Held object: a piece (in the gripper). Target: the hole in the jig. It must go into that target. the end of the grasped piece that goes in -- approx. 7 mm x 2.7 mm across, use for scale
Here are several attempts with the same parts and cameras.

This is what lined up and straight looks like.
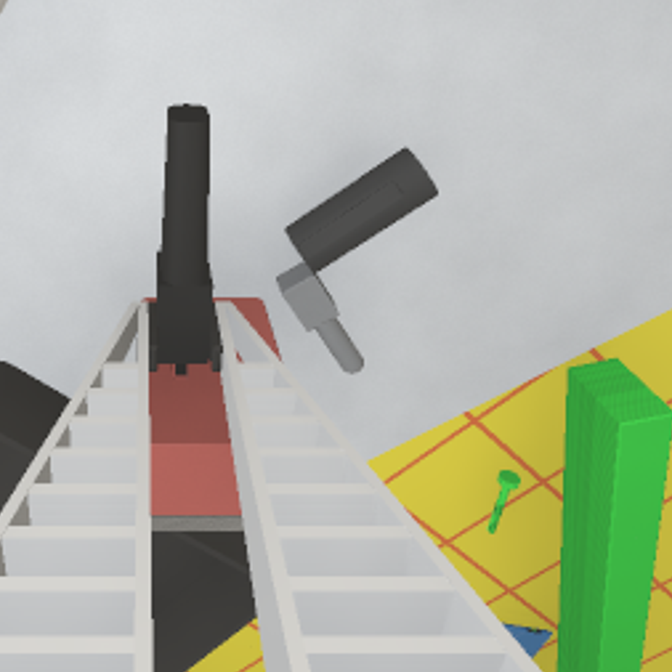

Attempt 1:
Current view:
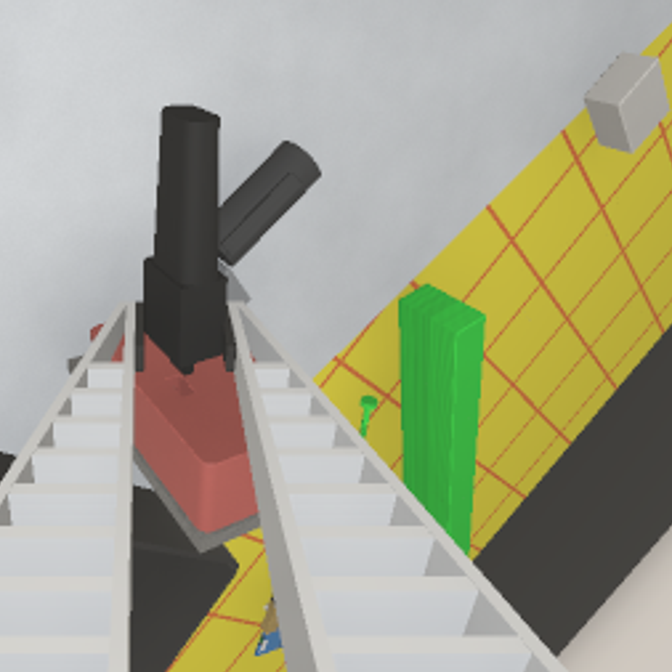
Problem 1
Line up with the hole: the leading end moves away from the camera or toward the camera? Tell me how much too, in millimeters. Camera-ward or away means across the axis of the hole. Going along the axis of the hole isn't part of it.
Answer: 0 mm

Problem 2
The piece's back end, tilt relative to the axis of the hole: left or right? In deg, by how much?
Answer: 0°
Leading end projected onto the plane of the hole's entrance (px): [181, 385]

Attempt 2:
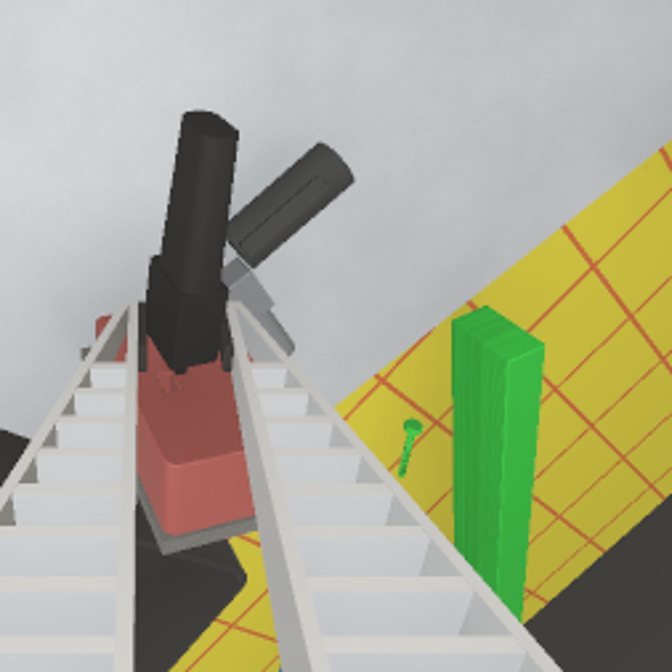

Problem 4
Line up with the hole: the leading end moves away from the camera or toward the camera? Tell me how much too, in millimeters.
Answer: Toward, 4 mm

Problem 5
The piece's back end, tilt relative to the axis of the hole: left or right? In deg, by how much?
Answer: Right, 5°
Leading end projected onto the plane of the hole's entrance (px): [175, 374]

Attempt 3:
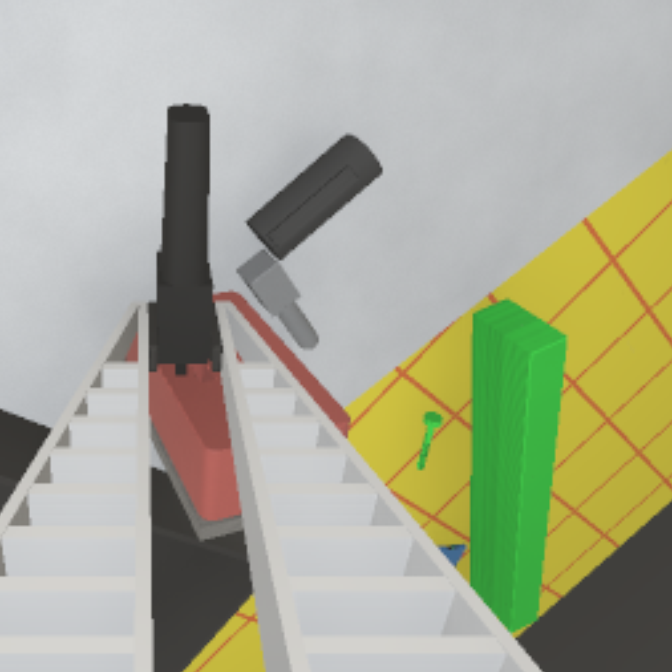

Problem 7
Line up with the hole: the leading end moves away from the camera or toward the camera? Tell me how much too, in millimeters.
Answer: Away, 1 mm

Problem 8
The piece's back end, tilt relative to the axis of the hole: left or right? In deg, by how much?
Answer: 0°
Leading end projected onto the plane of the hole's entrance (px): [180, 371]

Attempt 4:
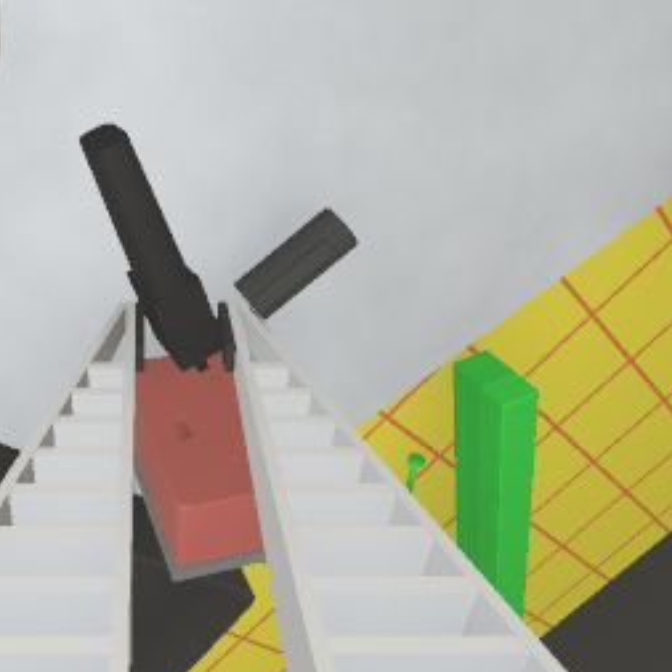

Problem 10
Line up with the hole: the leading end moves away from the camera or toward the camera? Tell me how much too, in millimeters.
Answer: Away, 9 mm

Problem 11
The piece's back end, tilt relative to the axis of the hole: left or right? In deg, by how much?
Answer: Left, 20°
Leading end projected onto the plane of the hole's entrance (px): [194, 451]

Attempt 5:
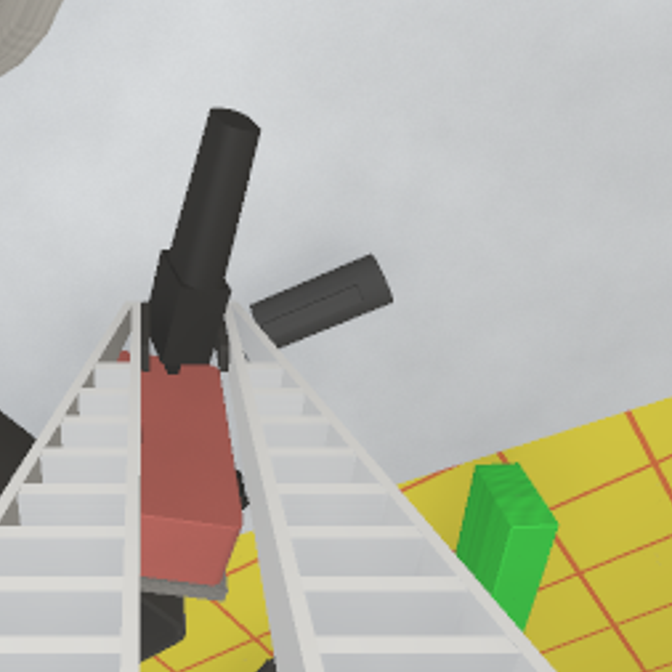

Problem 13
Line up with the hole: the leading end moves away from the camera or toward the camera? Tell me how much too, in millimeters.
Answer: Toward, 1 mm

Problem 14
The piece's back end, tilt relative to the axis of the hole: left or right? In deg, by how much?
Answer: 0°
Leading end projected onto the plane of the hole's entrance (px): [151, 433]

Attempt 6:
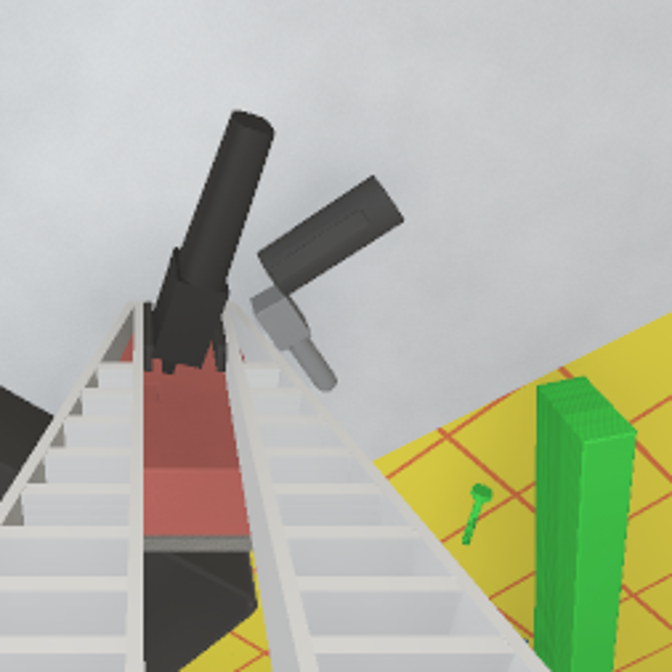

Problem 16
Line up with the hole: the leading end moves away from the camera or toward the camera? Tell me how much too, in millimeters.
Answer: Away, 2 mm

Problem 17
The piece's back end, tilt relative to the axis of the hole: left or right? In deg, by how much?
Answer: Right, 15°
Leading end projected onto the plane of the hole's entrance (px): [166, 396]

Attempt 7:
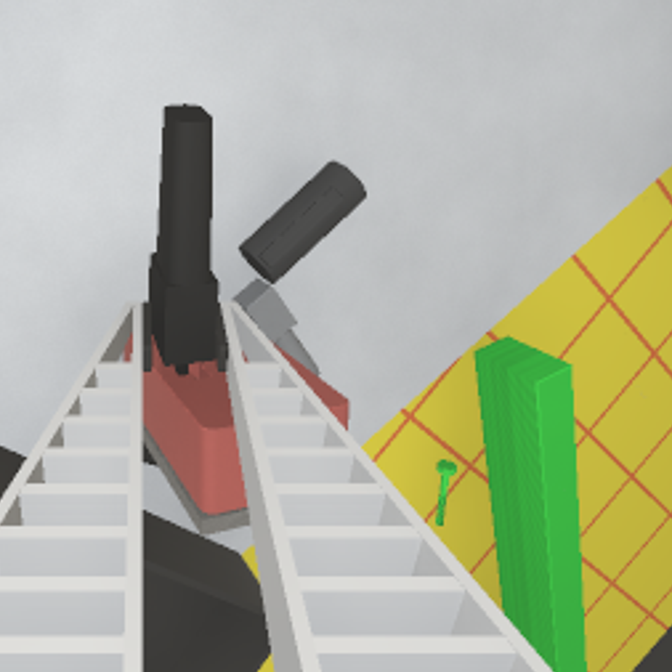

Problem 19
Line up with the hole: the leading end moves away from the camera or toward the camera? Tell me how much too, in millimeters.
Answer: 0 mm

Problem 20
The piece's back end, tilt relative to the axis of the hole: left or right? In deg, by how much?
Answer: Right, 2°
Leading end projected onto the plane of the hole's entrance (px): [179, 370]
